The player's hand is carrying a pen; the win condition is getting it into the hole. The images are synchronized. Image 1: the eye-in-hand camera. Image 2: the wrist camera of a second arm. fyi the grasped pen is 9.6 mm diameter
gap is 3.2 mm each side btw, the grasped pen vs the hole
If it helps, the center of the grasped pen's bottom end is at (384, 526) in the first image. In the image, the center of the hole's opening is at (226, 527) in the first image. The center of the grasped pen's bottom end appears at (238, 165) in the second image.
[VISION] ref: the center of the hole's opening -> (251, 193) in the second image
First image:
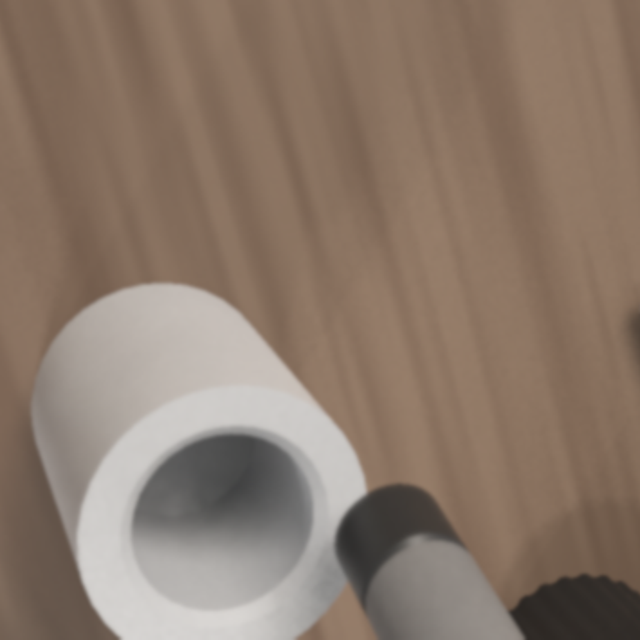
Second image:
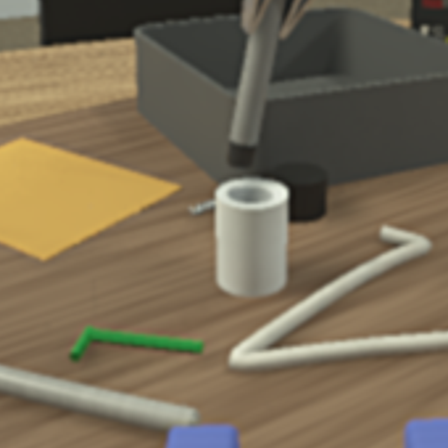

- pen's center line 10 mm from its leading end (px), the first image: (425, 597)
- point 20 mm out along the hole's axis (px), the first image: (285, 631)
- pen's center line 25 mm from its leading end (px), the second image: (251, 98)
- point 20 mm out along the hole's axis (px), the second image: (252, 139)
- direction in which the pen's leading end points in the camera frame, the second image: [-0.20, 0.93, 0.31]
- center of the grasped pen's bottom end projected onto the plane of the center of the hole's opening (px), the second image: (238, 180)
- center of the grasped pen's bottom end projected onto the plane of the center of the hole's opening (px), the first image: (365, 501)

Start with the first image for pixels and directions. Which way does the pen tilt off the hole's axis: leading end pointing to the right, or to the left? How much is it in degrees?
1 degree left

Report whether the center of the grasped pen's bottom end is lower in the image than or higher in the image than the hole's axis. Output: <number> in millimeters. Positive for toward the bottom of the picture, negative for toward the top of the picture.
-1

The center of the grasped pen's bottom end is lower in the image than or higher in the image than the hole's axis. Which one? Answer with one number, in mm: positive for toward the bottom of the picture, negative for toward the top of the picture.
-1

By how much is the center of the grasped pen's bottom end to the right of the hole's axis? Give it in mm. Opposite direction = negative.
12

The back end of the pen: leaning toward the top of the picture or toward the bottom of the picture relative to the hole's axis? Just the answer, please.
down

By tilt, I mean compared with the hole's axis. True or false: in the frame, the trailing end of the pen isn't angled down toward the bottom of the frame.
False
